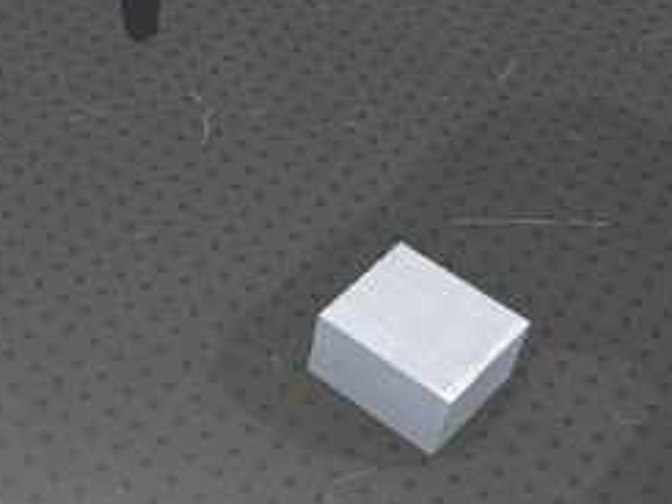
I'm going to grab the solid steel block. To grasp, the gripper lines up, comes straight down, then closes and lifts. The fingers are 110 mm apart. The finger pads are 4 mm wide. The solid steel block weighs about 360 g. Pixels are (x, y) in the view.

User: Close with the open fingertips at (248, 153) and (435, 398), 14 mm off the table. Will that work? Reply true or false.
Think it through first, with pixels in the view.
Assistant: Way in: a finger hits the solid steel block at (448, 374).
Answer: false
